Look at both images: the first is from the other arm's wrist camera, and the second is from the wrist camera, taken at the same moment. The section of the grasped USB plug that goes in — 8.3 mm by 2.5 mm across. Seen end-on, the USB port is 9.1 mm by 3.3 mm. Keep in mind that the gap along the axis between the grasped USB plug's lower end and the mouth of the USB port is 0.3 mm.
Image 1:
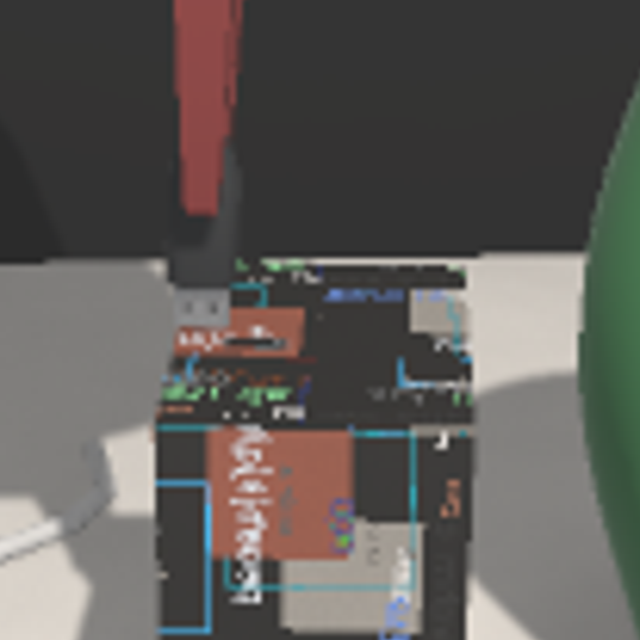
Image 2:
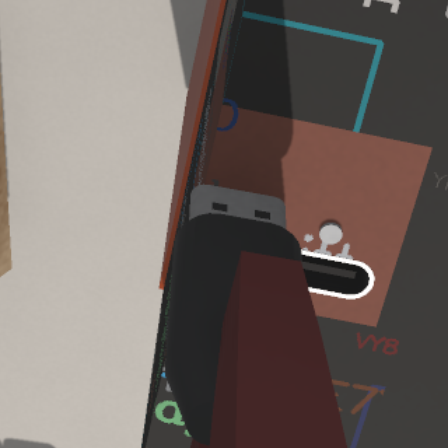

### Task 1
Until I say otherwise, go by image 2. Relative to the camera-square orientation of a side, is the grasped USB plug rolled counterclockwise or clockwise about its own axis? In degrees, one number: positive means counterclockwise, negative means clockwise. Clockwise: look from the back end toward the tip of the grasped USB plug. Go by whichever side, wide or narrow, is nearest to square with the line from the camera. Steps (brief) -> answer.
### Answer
Across its tip, its midline runs from (191, 192) to (284, 209)
Square to the camera, that would run from (190, 200) to (285, 201)
So it's rolled about 11° clockwise
Final answer: -11

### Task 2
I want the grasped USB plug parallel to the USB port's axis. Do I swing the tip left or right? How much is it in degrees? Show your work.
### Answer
Tip at (238, 200)
10 mm back along its center line: (237, 269)
If it were straight, that would be at (233, 265)
The difference has a component of 4.0 px right
At about 12.35 px/mm, that's 4.0 / 12.35 = 0.3 mm
Its back end leans asin(0.3 / 10) = 2° that way, so its tip points left
Final answer: 2 degrees right

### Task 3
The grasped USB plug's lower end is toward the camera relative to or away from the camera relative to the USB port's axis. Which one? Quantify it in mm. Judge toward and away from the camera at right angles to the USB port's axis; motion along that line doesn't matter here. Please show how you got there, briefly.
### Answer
Image 2: tip at (238, 200), USB port at (319, 273)
Image 1: tip at (200, 325), USB port at (256, 343)
Let g be the gap along the axis, d the offset away from image 2's camera, and s the offset to the right in image 2
s ≈ -7.3 mm
In image 2 it looks -6.3 mm out along the axis: 0.56 g + 0.83 d + 0.04 s = -6.3
In image 1 it looks 2.7 mm out along the axis: 0.93 g - 0.37 d + 0.05 s = 2.7
Solving: g = 0.3 mm, d = -7.5 mm
Final answer: 7.5 mm toward

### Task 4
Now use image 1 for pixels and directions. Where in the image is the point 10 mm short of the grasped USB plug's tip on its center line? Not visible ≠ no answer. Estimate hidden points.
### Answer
(202, 262)

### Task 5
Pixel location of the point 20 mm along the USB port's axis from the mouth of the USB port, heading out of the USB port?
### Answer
(255, 212)

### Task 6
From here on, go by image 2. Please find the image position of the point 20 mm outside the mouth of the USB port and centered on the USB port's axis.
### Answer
(319, 415)

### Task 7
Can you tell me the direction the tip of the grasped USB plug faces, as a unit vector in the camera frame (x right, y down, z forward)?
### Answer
[-0.02, -0.60, 0.80]

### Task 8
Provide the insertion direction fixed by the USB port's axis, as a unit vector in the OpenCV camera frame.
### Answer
[0.01, -0.56, 0.83]

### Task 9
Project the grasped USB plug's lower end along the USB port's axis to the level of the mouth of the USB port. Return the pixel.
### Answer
(238, 199)

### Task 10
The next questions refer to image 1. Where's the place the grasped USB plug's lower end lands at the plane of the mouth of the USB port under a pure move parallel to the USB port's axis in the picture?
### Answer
(200, 327)

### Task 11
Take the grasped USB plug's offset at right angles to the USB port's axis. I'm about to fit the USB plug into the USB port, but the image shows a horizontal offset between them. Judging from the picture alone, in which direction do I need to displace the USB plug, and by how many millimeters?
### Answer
Right, 8.1 mm.

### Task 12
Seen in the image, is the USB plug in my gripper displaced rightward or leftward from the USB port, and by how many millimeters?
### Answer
Leftward, 8.1 mm
